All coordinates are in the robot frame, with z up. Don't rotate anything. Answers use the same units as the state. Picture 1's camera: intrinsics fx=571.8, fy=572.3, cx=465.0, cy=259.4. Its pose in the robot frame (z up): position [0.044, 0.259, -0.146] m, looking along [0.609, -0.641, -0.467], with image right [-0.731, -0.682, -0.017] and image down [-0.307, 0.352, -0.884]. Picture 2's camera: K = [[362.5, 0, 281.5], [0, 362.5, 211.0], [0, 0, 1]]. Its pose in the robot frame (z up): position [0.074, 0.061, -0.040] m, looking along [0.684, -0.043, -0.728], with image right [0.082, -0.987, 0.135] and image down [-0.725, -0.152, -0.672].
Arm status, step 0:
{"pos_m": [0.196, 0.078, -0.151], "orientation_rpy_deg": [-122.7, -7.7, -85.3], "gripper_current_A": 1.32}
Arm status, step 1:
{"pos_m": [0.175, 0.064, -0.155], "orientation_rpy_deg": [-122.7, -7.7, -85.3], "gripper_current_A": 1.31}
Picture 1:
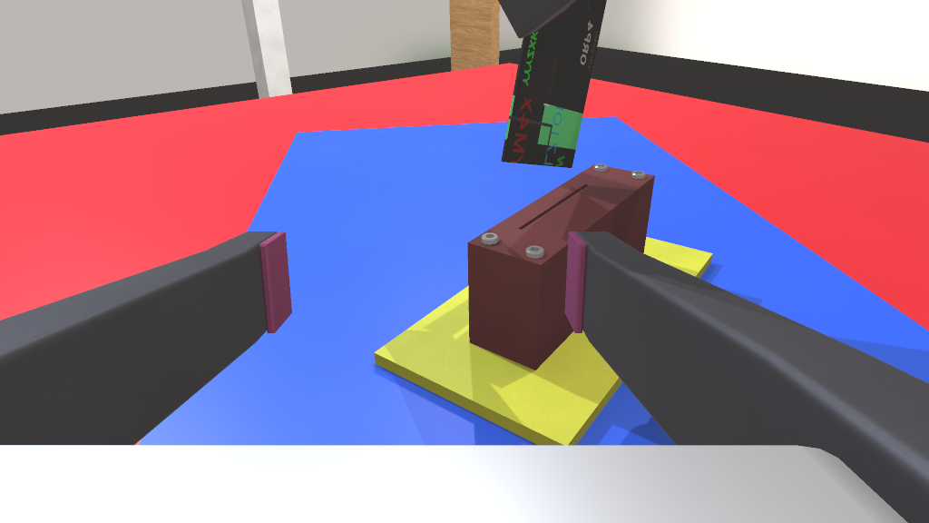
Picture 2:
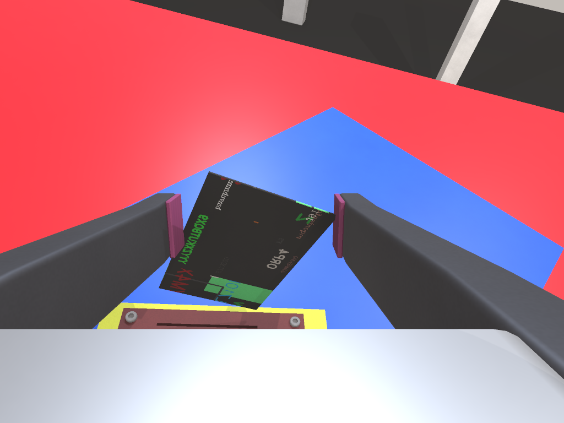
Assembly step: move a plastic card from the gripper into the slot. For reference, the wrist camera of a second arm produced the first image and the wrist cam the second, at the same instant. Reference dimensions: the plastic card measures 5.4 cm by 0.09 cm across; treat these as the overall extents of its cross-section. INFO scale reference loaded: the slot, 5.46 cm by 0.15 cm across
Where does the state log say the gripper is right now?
[0.175, 0.064, -0.155]
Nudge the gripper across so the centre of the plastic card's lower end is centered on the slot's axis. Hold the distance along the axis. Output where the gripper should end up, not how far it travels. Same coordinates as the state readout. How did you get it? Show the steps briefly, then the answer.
Now at [0.175, 0.064, -0.155]
Move by [-0.008, -0.001, 0.000]
x: 0.175 - 0.008 = 0.167
y: 0.064 - 0.001 = 0.063
z: -0.155 + 0.000 = -0.155
Final answer: [0.167, 0.063, -0.155]
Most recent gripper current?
1.31 A
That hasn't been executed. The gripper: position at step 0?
[0.196, 0.078, -0.151]
